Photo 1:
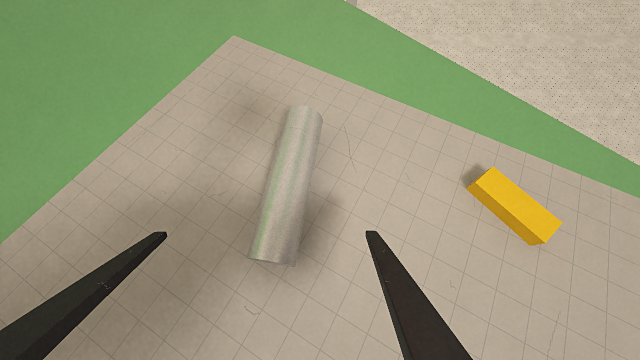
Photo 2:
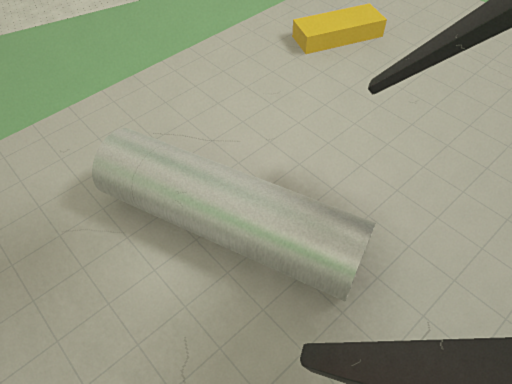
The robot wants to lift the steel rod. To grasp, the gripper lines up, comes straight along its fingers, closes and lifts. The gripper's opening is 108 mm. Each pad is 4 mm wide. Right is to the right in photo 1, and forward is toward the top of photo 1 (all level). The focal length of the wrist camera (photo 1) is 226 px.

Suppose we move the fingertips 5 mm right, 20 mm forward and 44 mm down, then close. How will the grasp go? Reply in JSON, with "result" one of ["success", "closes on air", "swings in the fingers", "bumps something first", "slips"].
{"result": "swings in the fingers"}

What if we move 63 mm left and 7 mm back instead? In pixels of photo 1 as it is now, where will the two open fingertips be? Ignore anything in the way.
[44, 247] and [247, 246]

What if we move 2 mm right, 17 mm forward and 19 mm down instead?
[194, 213] and [361, 212]

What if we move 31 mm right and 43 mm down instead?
[246, 245] and [397, 244]

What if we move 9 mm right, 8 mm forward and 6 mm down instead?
[192, 221] and [378, 220]

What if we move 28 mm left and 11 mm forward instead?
[123, 213] and [315, 213]

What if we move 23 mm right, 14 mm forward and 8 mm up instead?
[207, 204] and [408, 203]

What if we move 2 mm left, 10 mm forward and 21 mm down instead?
[187, 225] and [354, 224]
